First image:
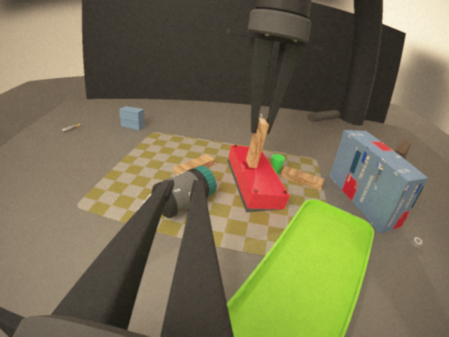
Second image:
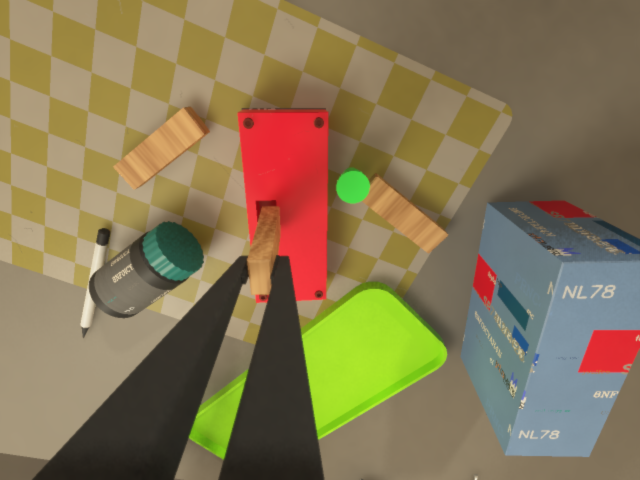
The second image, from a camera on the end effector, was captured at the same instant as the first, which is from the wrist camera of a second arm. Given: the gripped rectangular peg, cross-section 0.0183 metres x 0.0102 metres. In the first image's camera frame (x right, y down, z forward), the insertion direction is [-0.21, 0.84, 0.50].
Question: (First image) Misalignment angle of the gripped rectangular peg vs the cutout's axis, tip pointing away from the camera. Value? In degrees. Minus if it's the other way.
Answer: 3
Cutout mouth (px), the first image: (248, 165)
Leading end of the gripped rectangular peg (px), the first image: (251, 164)
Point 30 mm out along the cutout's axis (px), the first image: (253, 146)
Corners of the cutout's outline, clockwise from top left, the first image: (242, 161), (250, 162), (254, 169), (245, 169)
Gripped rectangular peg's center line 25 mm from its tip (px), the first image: (255, 148)
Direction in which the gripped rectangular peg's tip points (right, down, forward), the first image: [-0.18, 0.83, 0.53]
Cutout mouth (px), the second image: (266, 216)
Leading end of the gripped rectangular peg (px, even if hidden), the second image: (271, 219)
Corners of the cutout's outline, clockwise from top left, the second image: (255, 200), (276, 200), (277, 231), (258, 231)
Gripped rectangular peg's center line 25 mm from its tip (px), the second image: (268, 238)
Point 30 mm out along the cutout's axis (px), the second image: (263, 236)
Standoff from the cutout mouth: 2.9 mm
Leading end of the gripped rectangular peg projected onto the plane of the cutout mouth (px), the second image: (271, 218)
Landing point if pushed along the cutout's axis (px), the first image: (250, 166)

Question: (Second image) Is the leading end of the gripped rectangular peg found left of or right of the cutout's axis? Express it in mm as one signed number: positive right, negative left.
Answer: 3.2

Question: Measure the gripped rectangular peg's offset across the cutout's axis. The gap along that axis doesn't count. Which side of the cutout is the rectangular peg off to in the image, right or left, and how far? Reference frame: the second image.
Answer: Right, 3.2 mm
